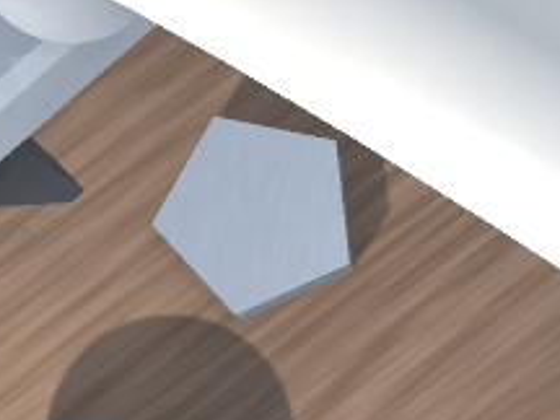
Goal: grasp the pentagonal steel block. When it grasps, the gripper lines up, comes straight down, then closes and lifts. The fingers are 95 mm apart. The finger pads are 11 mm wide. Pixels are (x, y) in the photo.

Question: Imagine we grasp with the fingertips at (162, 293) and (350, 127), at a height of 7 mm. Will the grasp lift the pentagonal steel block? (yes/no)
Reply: yes
